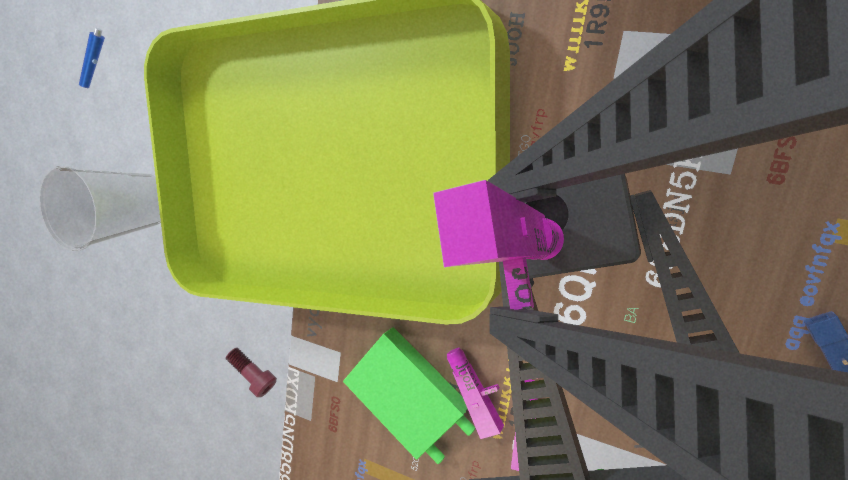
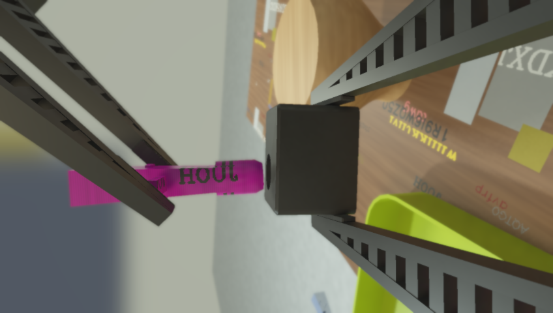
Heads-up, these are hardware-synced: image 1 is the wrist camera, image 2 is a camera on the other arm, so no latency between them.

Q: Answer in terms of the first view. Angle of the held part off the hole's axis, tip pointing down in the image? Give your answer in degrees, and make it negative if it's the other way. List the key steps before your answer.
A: Tip at (545, 239)
50 mm back along its center line: (473, 226)
If it were straight, that would be at (492, 237)
The difference has a component of 11.3 px up in the image
At about 5.62 px/mm, that's 11.3 / 5.62 = 2.0 mm
Its back end leans asin(2.0 / 50) = 2° that way, so its tip points down in the image
=> +2
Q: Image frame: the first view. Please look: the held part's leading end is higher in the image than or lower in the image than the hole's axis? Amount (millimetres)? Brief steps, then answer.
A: Tip at (545, 239), hole at (545, 214)
Gap along the axis ≈ 2.7 mm
Pushed straight in, it lands at (547, 239)
Its miss has a component of 24.9 px down in the image
Scale that way ≈ 3.71 px/mm
Offset = 24.9 / 3.71 = 6.7 mm
=> lower, 6.7 mm
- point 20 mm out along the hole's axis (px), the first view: (529, 210)
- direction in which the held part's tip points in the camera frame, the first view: [0.46, 0.05, 0.88]
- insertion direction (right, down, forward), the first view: [0.40, 0.01, 0.92]
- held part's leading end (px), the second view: (262, 175)
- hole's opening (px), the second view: (268, 171)
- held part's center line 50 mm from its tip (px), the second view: (95, 184)
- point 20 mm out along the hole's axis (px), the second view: (207, 171)
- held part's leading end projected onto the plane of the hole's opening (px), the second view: (271, 175)
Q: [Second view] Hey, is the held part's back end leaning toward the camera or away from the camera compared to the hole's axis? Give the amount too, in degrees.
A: away, 3 deg
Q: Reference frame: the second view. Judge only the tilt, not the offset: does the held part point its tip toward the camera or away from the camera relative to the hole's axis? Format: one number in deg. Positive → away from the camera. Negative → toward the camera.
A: -3
